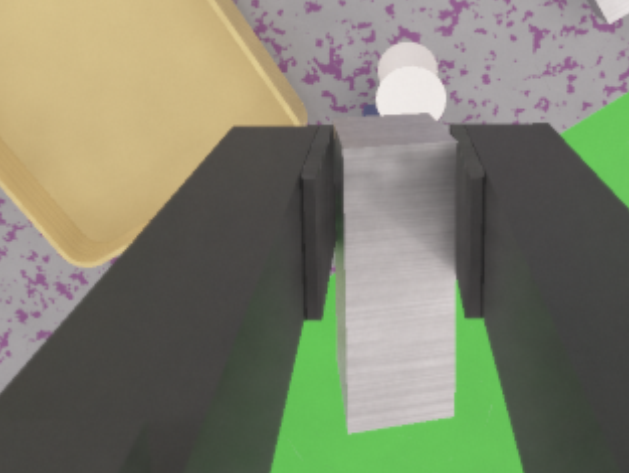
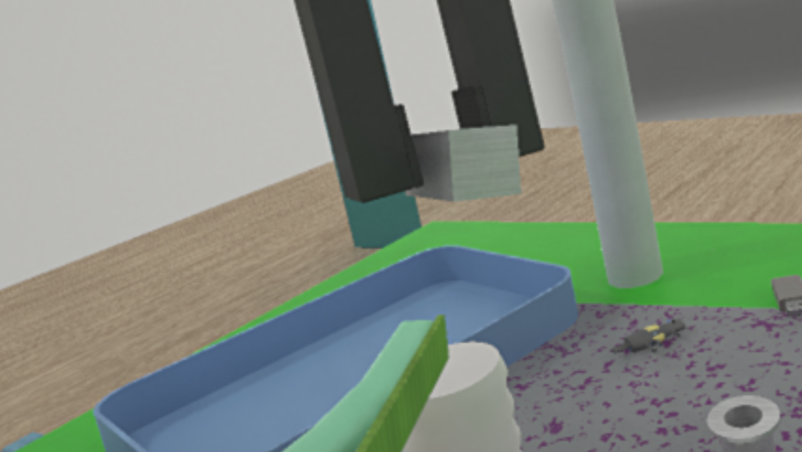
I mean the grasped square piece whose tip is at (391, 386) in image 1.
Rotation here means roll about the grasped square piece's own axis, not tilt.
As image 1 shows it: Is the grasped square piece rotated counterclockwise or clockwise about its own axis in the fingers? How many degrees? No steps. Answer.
counterclockwise, 11°
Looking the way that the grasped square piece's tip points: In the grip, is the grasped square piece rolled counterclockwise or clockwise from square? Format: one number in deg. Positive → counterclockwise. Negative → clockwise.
11
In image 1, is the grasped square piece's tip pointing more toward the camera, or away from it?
away
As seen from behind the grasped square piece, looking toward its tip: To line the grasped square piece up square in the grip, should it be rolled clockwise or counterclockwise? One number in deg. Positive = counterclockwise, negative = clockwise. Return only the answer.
-11
